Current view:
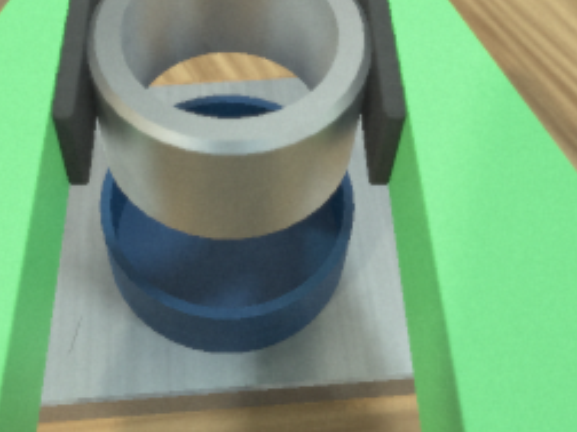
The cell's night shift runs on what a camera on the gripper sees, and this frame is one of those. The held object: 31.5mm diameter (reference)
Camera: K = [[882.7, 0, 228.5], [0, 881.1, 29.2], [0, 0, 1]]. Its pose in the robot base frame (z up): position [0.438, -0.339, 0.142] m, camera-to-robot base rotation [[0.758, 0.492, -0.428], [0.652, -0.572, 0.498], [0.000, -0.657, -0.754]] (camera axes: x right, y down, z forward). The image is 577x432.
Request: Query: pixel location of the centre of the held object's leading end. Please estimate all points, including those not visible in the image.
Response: [228, 125]

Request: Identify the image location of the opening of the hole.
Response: [227, 196]

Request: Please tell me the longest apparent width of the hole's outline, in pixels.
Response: 234 px

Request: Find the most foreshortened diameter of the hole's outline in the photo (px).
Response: 205 px

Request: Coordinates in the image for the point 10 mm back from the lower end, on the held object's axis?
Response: [228, 76]

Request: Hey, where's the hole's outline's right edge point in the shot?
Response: [343, 195]

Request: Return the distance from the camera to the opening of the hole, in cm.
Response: 13.5 cm

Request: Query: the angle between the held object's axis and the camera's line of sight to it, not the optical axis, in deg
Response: 35°

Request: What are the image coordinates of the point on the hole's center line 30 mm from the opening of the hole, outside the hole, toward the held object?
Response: [226, 73]

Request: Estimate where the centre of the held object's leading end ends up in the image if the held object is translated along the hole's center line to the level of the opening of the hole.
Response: [228, 223]

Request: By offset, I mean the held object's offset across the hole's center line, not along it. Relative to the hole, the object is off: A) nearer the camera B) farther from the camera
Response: A

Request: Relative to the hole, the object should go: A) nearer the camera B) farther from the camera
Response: B

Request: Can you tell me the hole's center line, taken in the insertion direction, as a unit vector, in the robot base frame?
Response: [0.00, 0.00, -1.00]

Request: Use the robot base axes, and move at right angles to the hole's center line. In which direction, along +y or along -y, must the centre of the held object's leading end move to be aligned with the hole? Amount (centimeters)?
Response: +y, 0.34 cm

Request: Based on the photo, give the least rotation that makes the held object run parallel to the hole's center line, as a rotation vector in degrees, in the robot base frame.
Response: [1, 0, 0]

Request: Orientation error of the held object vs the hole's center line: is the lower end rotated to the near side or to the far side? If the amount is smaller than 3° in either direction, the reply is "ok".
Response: ok

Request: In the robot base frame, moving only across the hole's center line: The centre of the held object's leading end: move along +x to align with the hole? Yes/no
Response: no
